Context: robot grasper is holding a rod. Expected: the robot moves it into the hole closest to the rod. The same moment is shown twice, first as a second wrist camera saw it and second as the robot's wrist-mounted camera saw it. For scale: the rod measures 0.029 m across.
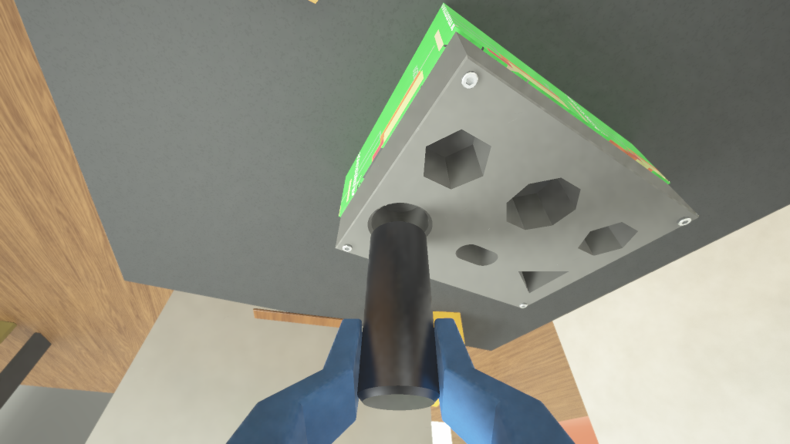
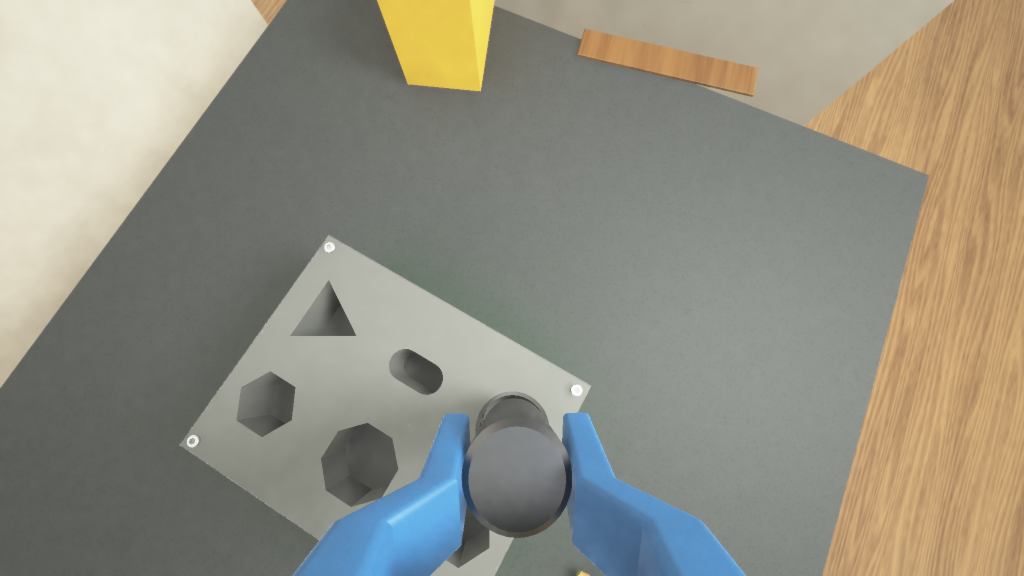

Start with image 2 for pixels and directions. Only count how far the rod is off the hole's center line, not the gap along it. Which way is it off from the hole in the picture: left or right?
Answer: Right
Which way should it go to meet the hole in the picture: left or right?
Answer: Left
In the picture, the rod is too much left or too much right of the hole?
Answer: Too much right
